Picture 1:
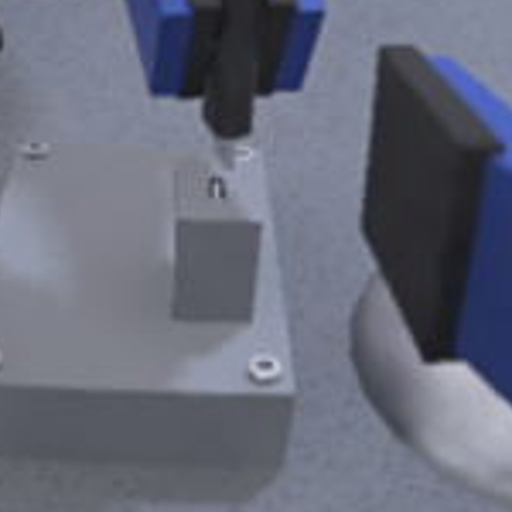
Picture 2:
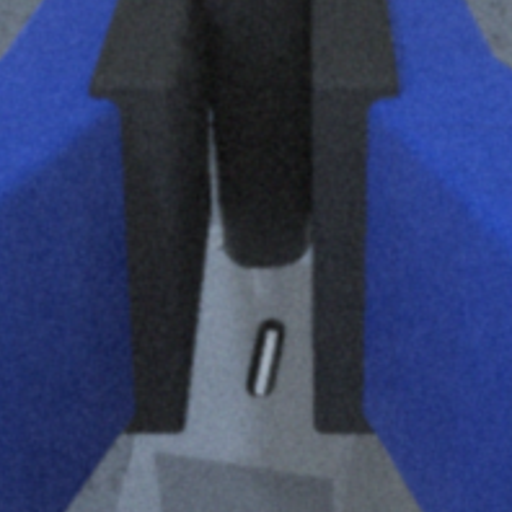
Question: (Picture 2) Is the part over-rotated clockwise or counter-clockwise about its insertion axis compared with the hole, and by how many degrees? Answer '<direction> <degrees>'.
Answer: counter-clockwise 17

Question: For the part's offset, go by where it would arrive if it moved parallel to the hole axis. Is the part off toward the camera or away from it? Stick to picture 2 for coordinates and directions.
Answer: away

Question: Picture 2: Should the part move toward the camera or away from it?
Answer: toward

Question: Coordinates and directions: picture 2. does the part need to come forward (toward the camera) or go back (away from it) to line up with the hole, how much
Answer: forward, 4.2 mm

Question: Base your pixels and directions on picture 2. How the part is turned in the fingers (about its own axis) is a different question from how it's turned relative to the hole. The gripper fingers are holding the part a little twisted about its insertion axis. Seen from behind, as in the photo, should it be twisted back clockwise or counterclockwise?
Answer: Clockwise

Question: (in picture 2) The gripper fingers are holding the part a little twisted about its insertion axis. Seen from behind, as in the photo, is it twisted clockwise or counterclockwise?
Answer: Counterclockwise

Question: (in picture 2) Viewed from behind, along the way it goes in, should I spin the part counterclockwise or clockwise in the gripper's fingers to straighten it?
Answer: clockwise
